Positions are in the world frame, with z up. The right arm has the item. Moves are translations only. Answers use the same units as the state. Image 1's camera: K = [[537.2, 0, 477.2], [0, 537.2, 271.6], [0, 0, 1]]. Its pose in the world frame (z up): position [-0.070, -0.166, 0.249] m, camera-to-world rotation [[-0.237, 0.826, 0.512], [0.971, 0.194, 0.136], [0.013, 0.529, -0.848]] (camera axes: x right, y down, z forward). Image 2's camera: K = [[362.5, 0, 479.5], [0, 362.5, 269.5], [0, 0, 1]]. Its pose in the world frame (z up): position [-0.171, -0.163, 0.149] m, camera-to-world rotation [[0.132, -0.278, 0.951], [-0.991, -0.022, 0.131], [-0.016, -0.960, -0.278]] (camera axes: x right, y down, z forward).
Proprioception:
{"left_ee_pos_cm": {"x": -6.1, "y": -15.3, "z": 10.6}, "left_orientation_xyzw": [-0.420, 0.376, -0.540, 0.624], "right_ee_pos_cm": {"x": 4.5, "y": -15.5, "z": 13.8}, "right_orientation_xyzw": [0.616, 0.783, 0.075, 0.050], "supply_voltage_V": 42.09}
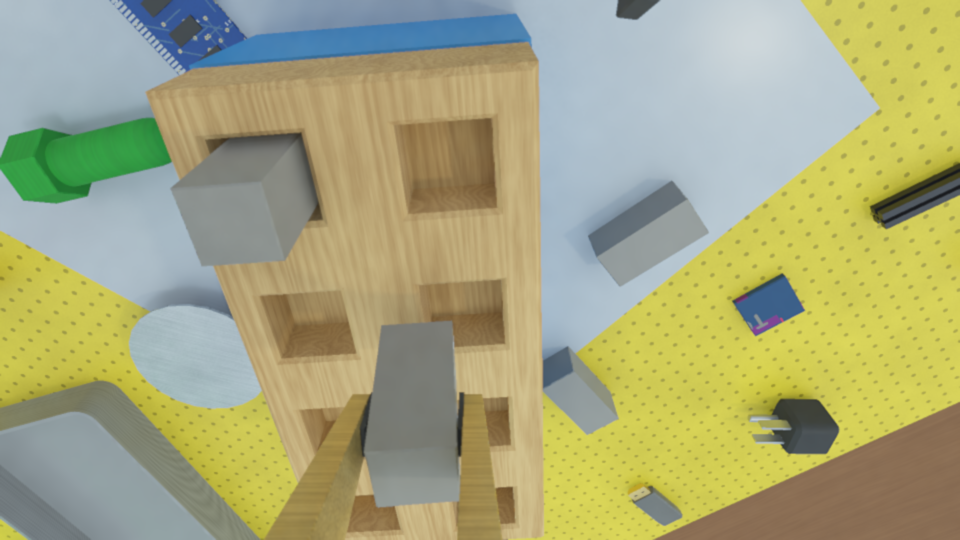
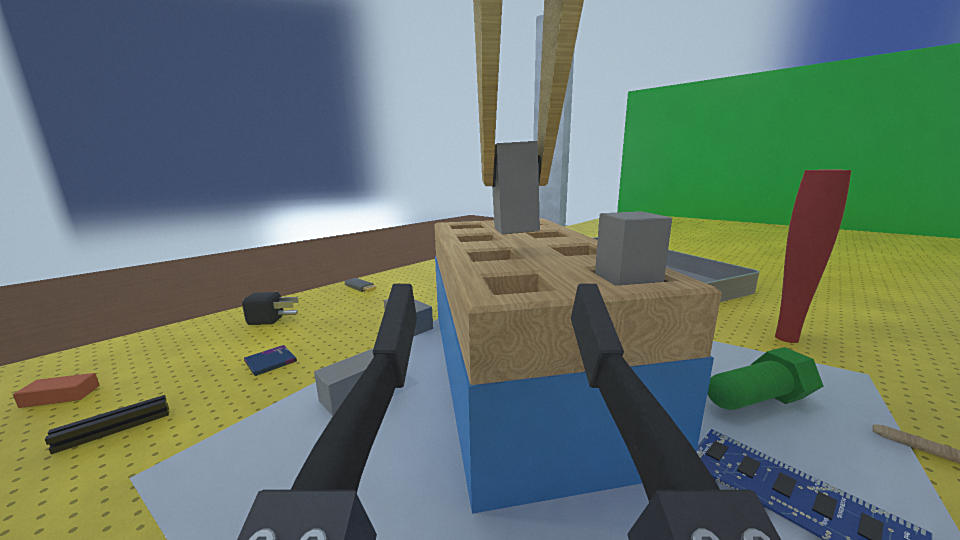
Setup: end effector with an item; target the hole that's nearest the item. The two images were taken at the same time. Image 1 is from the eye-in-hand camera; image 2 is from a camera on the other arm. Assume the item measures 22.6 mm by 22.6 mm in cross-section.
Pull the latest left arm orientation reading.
[-0.420, 0.376, -0.540, 0.624]

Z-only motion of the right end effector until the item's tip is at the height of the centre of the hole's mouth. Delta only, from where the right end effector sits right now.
{"x": 0.0, "y": 0.0, "z": -1.3}
